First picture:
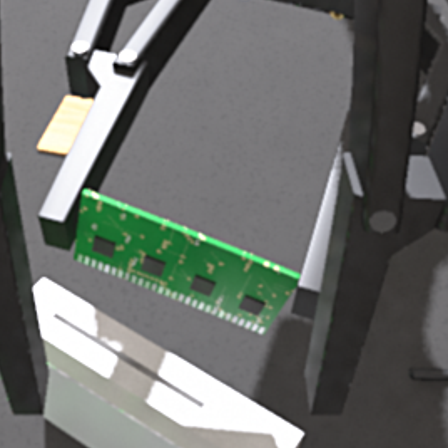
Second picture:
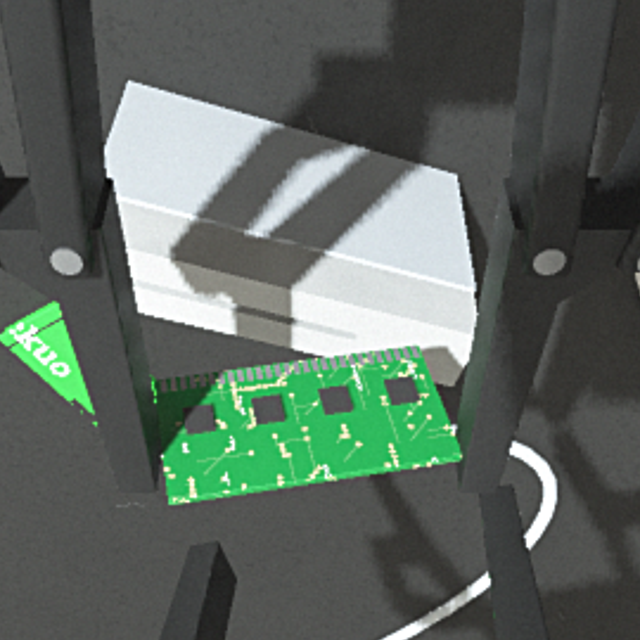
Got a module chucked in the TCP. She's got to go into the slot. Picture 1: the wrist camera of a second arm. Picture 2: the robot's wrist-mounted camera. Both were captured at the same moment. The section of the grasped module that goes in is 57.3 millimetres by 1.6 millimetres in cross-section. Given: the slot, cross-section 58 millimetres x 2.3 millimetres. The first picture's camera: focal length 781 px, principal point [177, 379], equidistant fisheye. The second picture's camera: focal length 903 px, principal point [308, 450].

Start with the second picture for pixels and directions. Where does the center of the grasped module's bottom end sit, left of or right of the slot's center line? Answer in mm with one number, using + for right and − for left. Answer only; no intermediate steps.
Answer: 11.1
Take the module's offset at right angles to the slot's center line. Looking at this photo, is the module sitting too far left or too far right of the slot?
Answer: It's sitting too far right.
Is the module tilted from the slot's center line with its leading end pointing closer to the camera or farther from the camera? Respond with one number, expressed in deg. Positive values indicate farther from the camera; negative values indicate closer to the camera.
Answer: -1
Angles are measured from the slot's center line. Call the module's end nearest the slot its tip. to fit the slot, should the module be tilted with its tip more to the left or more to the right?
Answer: right
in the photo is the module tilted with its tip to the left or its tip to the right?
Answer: left
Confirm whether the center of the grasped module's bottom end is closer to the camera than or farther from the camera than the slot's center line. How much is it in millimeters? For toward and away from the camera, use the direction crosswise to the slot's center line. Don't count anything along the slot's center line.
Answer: Closer, 9.3 mm
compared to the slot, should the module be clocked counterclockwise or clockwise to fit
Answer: clockwise
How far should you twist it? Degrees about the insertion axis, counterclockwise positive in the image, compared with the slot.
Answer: -16
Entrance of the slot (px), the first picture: [125, 358]
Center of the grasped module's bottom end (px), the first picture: [169, 294]
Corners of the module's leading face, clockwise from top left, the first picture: [78, 256], [262, 329], [260, 334], [75, 260]
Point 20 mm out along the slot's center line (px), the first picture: [120, 323]
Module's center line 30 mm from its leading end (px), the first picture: [190, 238]
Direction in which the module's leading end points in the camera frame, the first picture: [-0.18, 0.37, 0.91]
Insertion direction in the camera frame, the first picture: [0.01, 0.47, 0.88]
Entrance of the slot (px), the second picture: [243, 309]
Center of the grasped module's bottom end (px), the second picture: [288, 364]
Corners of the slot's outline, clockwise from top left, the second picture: [125, 277], [358, 333], [355, 340], [124, 284]
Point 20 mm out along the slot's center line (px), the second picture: [237, 365]
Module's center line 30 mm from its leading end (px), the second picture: [316, 471]
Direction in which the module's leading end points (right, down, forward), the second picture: [-0.19, -0.75, 0.63]
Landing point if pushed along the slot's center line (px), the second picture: [293, 283]
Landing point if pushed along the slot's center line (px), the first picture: [170, 347]
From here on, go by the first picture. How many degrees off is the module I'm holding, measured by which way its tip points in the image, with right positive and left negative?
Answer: -11°
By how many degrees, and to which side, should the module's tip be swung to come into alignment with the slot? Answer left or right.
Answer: 11 degrees, right
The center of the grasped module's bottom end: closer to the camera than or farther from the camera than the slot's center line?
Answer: Farther
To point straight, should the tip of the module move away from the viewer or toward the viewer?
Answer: toward
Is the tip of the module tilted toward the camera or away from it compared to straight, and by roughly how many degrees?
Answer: Away from the camera, 7°
